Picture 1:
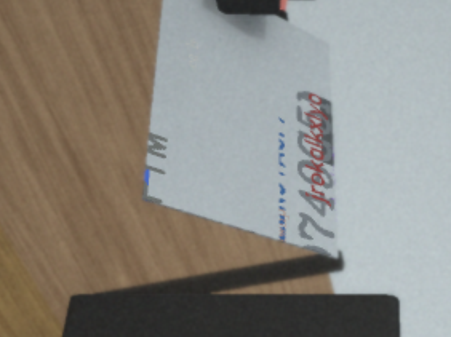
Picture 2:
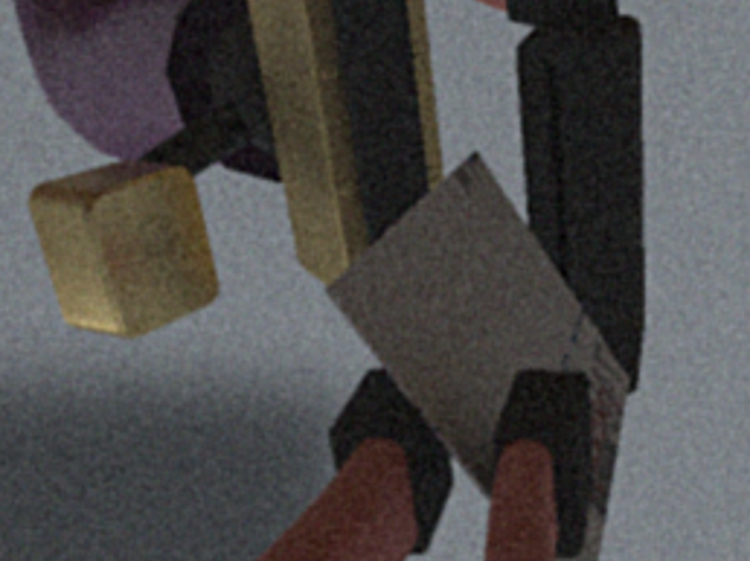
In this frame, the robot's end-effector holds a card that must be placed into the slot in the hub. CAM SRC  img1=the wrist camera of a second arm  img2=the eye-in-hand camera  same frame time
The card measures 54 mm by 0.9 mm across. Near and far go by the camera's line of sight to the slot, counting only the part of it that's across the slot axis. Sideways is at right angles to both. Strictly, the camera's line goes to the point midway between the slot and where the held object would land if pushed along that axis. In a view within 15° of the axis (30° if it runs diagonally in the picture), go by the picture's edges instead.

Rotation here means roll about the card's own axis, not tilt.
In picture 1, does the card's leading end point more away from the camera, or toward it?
toward

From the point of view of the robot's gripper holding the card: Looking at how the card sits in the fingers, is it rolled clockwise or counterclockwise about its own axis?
counterclockwise
